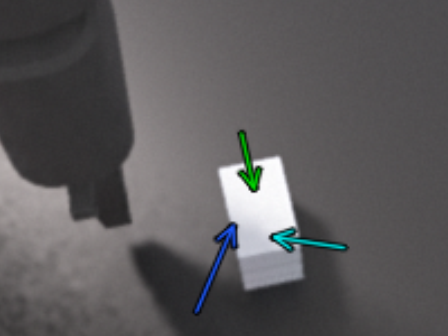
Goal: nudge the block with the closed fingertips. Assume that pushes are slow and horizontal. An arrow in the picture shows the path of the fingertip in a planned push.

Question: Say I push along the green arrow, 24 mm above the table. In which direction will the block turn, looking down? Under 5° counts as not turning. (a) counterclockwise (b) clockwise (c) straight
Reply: c
